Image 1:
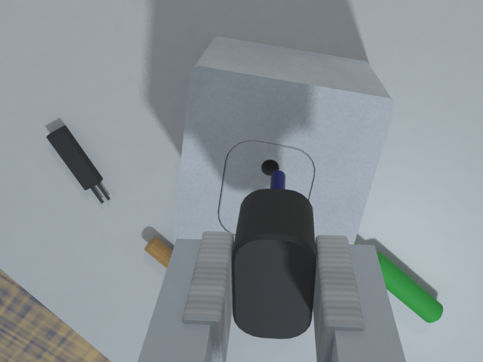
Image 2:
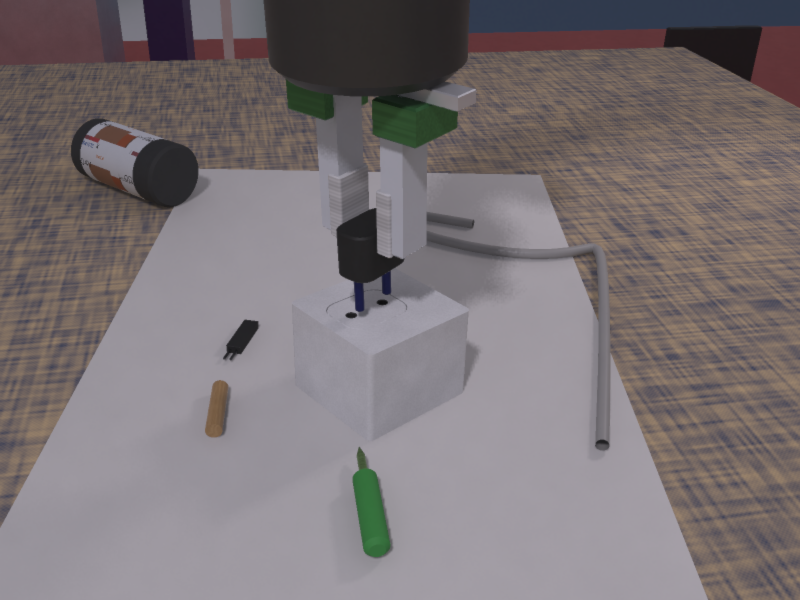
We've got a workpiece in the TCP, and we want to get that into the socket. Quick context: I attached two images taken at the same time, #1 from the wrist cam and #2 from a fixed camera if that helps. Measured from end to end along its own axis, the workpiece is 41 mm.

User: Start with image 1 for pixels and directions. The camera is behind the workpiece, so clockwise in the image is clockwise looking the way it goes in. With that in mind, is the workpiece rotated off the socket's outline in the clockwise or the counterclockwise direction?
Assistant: It's rotated off in the counterclockwise direction.
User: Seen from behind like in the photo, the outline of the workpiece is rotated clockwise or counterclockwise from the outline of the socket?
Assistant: counterclockwise
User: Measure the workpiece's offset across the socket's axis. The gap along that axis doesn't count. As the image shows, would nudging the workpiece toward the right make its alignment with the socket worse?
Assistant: Yes
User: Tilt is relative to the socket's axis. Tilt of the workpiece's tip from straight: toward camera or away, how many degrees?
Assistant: Toward, 3°
